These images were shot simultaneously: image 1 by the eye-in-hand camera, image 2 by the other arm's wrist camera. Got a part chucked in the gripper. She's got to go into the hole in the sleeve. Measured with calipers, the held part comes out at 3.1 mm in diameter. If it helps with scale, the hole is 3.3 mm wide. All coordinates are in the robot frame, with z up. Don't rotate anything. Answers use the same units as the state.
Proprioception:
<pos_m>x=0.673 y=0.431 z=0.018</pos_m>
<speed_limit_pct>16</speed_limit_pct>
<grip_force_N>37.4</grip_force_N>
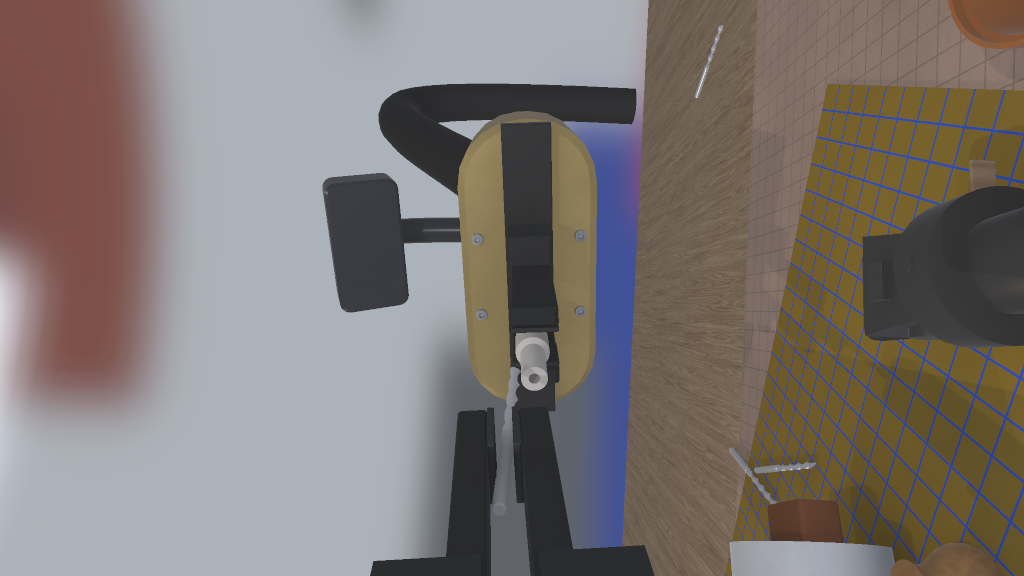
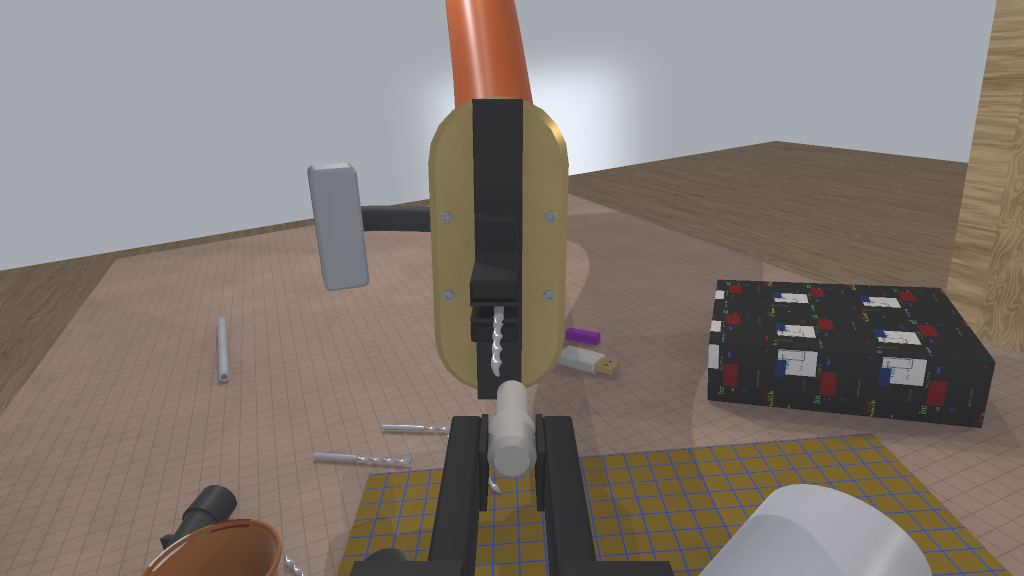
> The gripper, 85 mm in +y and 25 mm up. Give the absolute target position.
x=0.673 y=0.516 z=0.043
